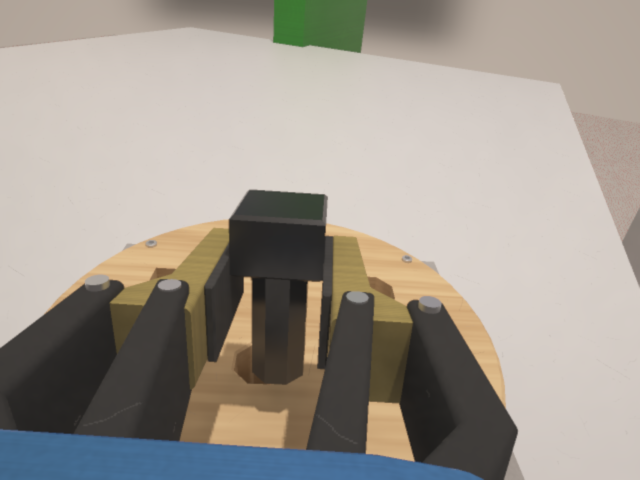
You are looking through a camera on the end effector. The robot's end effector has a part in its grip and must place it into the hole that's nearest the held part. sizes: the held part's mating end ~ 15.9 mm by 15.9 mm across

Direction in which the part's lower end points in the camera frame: [-0.06, 0.92, 0.38]
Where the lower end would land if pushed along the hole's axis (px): (277, 392)
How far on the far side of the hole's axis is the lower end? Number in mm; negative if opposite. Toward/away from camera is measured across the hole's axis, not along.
-13.4
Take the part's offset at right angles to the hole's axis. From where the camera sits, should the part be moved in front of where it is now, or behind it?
behind
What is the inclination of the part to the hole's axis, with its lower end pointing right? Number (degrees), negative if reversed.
1
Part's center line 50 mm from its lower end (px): (282, 221)
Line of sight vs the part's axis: 51°
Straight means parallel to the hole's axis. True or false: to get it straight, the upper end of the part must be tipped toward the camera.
True
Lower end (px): (278, 369)
